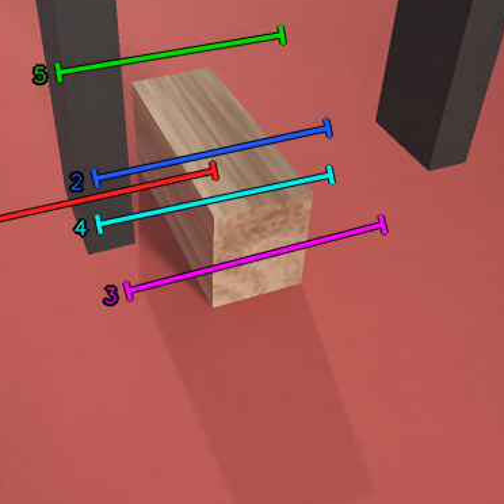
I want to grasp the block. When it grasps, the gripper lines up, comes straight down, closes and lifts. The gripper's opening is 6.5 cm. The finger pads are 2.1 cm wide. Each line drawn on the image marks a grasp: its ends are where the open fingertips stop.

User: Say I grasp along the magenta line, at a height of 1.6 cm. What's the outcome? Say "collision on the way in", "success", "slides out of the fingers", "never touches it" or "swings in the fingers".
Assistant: success
